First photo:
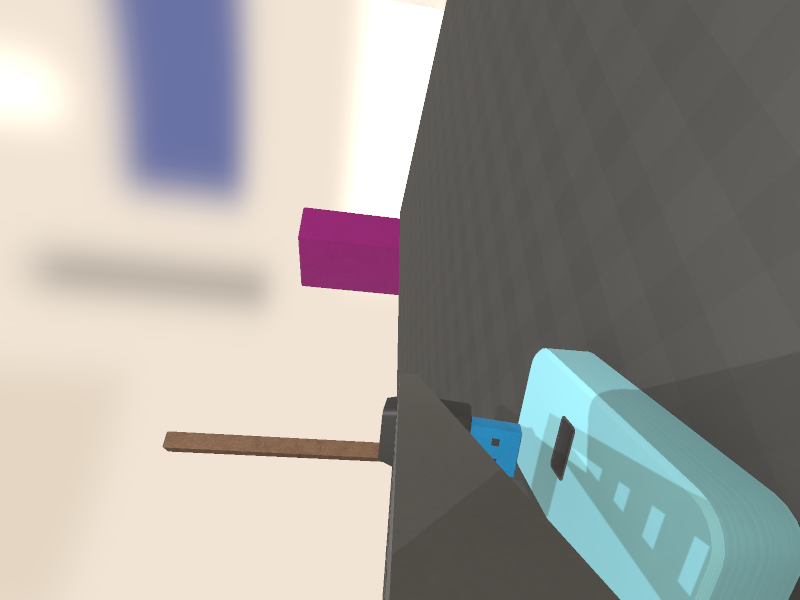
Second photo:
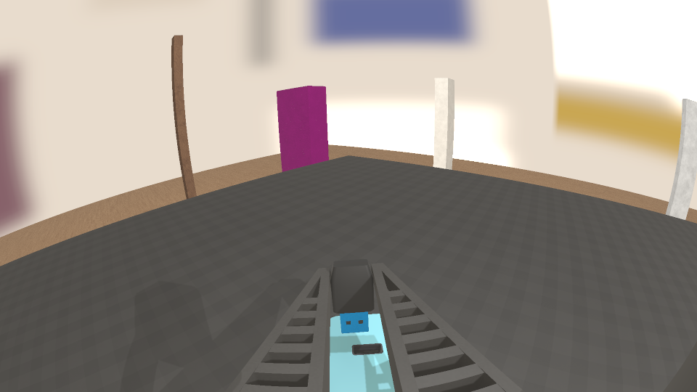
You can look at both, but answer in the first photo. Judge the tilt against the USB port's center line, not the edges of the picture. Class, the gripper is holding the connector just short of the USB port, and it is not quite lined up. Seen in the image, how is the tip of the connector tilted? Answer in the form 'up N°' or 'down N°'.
down 6°
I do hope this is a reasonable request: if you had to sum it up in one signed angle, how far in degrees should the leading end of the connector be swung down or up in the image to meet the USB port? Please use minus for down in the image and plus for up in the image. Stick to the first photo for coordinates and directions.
+6°
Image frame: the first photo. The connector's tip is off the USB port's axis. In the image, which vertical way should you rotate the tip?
Up
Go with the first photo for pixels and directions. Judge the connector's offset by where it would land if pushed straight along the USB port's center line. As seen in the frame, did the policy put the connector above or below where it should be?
Below
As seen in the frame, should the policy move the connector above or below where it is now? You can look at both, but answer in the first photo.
Above
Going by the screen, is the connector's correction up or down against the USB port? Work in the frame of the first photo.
The correction is up on the screen.
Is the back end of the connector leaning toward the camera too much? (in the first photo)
No
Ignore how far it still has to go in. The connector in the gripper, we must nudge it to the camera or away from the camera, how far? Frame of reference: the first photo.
To the camera, 7.7 mm.
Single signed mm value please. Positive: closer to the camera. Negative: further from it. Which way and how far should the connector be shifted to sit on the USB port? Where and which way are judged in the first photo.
7.7
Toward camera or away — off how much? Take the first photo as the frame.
7.7 mm away from the camera.
